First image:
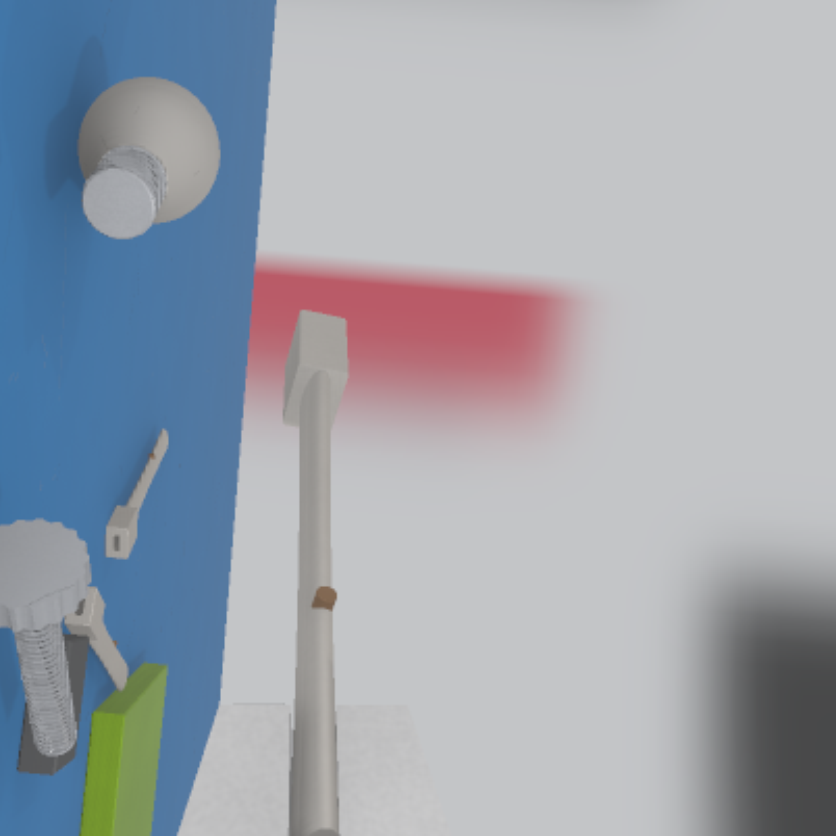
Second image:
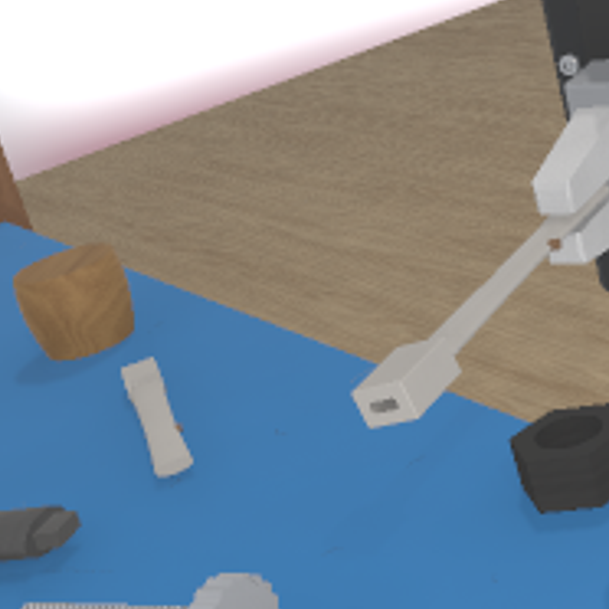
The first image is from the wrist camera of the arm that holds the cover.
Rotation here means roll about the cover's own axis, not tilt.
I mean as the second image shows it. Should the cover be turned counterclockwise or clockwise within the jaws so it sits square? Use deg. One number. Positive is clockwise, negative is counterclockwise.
14
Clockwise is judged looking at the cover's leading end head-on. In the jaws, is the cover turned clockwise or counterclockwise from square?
counterclockwise
